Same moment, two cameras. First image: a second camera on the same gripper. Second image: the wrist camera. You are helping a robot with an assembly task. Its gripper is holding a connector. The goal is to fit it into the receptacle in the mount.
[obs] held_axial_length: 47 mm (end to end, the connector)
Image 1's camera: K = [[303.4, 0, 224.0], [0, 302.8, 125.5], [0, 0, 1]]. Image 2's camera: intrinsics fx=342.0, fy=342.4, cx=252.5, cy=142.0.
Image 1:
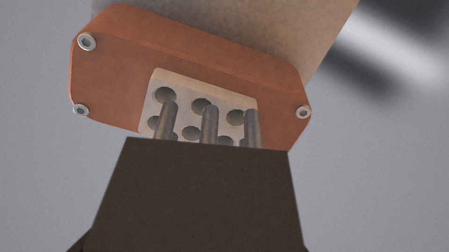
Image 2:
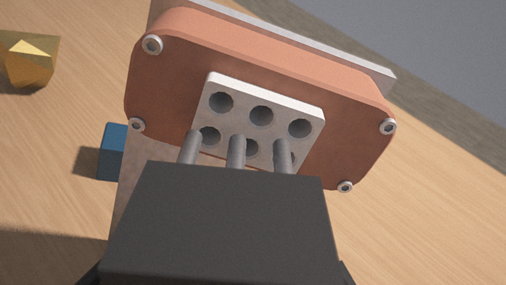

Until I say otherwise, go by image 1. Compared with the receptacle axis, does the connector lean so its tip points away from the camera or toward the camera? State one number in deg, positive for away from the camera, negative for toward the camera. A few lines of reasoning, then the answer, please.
Tip at [209, 126]
30 mm back along its center line: [201, 210]
If it were straight, that would be at [201, 206]
The difference has a component of 3.2 px away from the camera
At about 2.62 px/mm, that's 3.2 / 2.62 = 1.2 mm
Its back end leans asin(1.2 / 30) = 2° that way, so its tip points toward the camera
So: -2

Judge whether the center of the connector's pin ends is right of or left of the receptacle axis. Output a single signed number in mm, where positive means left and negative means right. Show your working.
Tip at [209, 126], receptacle at [196, 122]
Gap along the axis ≈ 6.8 mm
Pushed straight in, it lands at [210, 112]
Its miss has a component of 13.4 px right
Scale that way ≈ 3.04 px/mm
Offset = 13.4 / 3.04 = 4.4 mm
So: -4.4

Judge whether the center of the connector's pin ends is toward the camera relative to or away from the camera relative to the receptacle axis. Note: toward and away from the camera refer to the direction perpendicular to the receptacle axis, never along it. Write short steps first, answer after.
Image 1: tip at [209, 126], receptacle at [196, 122]
Image 2: tip at [235, 158], receptacle at [254, 133]
Let g be the gap along the axis, d the offset away from image 1's camera, and s the offset to the right in image 1
s ≈ 4.4 mm
In image 1 it looks 0.5 mm out along the axis: 0.62 g + 0.78 d - 0.03 s = 0.5
In image 2 it looks 7.2 mm out along the axis: 0.56 g - 0.82 d - 0.1 s = 7.2
Solving: g = 6.9 mm, d = -4.6 mm
So: Toward

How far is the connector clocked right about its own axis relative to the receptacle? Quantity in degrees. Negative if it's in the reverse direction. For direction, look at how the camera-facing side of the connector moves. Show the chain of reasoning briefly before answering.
Across its tip, its midline runs from [165, 121] to [253, 130]
Matched to the receptacle, that would run from [166, 113] to [250, 137]
So it's rolled about 14° left
So: -14
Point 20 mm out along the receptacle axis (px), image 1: [189, 165]
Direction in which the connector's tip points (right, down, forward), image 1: [0.02, -0.66, 0.75]
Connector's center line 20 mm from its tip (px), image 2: [230, 208]
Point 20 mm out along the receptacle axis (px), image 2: [252, 179]
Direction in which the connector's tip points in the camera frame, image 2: [0.02, -0.55, 0.83]
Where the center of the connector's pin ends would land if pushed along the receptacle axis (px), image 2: [237, 144]
